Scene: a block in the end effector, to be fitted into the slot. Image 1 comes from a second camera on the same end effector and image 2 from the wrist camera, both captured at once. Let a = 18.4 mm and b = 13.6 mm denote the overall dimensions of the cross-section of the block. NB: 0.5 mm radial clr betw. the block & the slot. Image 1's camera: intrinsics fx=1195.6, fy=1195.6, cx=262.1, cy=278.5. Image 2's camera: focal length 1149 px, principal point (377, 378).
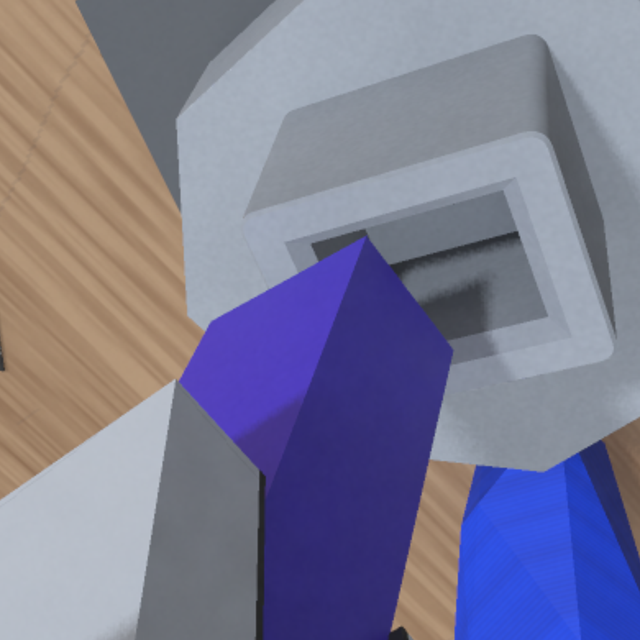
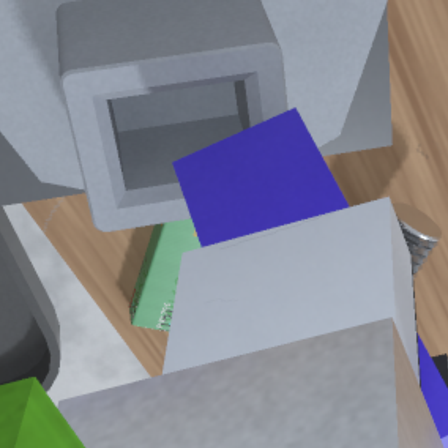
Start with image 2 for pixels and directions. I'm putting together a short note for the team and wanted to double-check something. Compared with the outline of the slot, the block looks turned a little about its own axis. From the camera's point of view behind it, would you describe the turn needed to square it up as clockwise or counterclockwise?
Clockwise
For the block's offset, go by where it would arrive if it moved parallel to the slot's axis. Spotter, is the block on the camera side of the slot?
No
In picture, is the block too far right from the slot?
Yes
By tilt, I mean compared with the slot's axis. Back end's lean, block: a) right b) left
a
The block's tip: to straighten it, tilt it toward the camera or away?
Away, by 2.1°.
